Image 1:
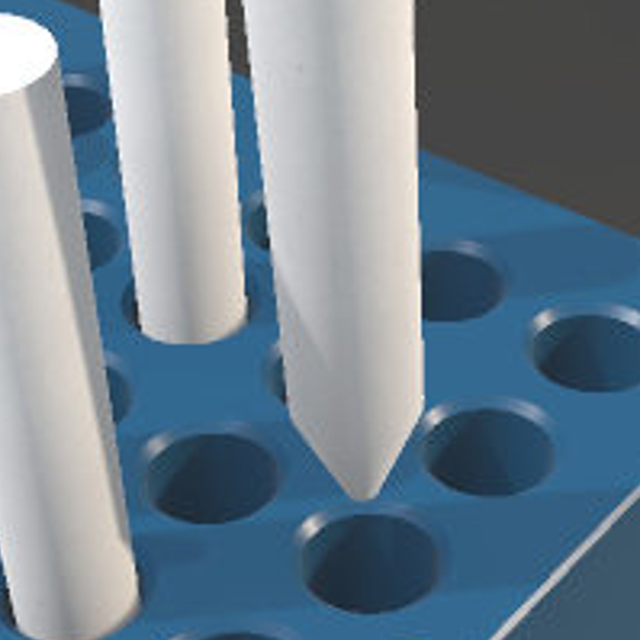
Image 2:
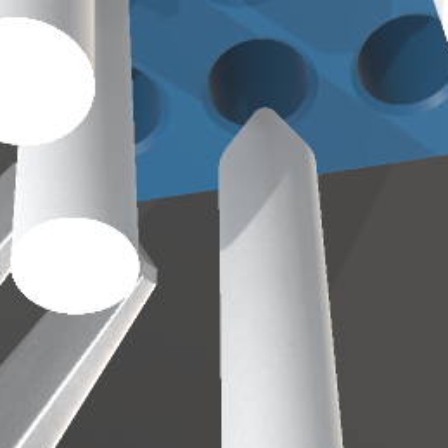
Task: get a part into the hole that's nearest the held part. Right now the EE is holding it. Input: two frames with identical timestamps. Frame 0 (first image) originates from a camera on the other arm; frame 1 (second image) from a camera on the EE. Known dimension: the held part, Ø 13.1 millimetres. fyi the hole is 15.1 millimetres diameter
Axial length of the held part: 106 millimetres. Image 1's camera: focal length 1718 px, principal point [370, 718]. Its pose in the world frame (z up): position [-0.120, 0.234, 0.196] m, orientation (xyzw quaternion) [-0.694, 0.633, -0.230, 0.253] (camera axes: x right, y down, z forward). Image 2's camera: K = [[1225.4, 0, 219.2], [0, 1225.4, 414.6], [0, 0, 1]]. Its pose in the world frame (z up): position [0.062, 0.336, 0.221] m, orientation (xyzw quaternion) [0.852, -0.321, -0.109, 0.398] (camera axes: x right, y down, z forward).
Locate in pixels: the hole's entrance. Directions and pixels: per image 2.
[259, 88]
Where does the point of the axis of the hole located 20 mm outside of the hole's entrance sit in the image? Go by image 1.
[370, 406]
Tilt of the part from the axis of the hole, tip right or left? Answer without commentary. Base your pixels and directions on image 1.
right
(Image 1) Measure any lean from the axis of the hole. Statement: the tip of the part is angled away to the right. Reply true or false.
true
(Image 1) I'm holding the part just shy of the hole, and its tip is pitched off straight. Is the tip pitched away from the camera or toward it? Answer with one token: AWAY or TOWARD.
AWAY
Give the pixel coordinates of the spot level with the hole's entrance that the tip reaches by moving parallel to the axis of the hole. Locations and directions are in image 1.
[362, 550]
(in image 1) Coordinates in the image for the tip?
[362, 489]
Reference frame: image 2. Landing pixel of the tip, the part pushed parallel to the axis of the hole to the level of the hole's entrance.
[259, 82]
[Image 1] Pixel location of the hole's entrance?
[370, 554]
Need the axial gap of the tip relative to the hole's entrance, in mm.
9 mm
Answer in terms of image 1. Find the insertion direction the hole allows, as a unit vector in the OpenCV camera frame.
[0.00, 0.64, 0.77]
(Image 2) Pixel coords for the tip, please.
[264, 117]
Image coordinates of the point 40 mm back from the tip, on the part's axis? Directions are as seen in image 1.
[338, 147]
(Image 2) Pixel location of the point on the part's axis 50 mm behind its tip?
[278, 376]
